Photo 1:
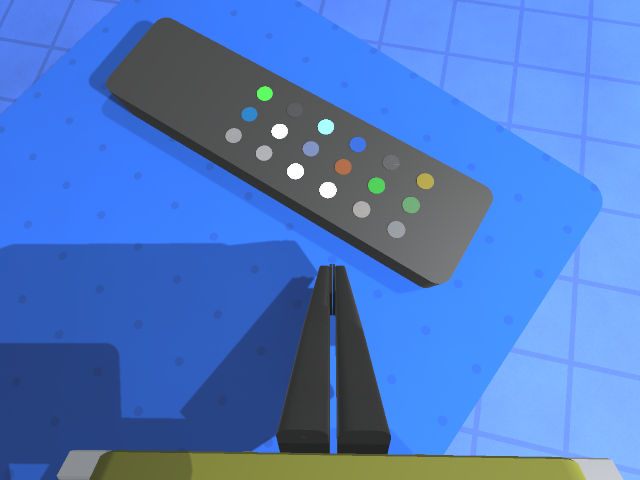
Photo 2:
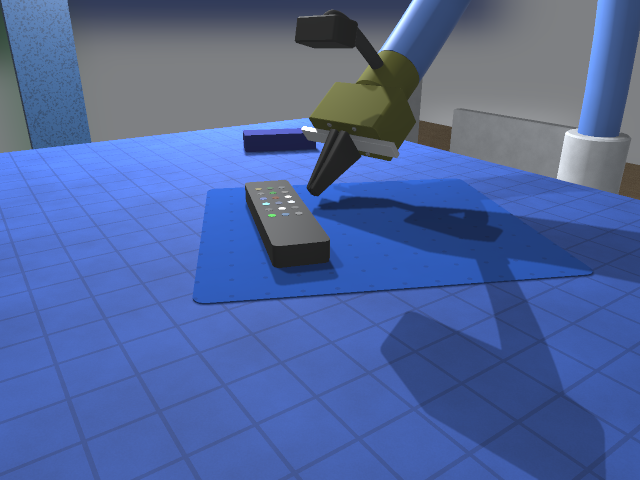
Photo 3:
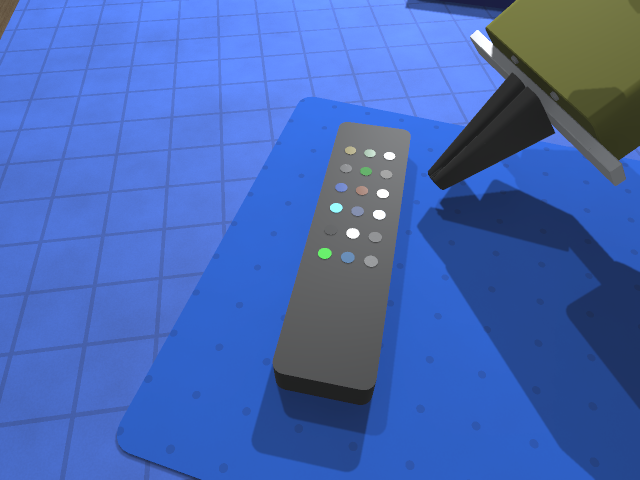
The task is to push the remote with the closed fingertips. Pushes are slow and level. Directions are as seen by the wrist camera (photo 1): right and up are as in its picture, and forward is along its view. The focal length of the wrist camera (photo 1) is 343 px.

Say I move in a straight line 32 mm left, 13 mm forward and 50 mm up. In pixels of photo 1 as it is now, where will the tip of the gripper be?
(258, 157)

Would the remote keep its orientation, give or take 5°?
Yes.

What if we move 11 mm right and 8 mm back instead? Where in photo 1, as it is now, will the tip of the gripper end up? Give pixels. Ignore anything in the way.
(361, 277)

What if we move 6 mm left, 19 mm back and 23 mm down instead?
(317, 347)
